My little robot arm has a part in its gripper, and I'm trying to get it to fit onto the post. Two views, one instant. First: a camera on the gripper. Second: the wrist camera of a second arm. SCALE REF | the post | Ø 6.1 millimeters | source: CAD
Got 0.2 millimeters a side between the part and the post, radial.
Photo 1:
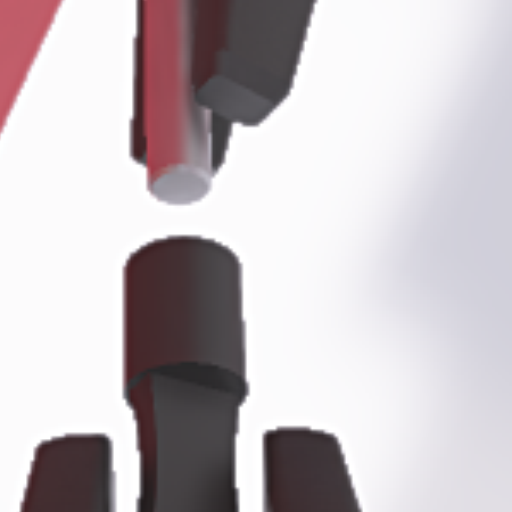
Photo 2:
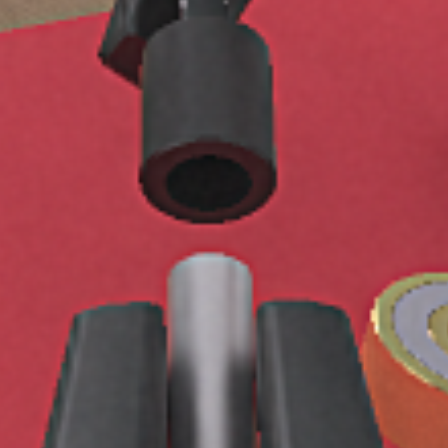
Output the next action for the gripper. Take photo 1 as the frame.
It's lined up and straight, so slide it straight on.
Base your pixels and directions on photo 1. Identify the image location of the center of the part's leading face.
(182, 267)
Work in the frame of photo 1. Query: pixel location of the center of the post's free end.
(179, 189)
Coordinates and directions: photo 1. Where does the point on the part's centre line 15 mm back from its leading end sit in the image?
(186, 417)
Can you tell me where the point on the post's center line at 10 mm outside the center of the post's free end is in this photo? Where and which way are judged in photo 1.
(182, 280)
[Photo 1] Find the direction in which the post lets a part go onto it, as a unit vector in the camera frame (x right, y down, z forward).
[-0.01, -0.81, 0.59]
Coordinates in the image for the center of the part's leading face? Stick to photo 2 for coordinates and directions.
(208, 183)
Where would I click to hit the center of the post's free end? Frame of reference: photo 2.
(209, 275)
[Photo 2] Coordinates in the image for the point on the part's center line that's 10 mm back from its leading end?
(207, 87)
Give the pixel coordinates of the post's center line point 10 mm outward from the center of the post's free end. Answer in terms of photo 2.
(208, 170)
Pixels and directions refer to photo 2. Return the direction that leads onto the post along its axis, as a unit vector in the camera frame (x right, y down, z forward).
[0.01, 0.70, -0.71]
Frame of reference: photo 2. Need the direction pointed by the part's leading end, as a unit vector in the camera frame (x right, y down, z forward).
[0.01, 0.70, -0.71]
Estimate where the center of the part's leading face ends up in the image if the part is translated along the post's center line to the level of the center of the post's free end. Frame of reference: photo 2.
(209, 275)
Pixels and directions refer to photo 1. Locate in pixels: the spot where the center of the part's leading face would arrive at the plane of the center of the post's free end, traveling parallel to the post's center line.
(179, 189)
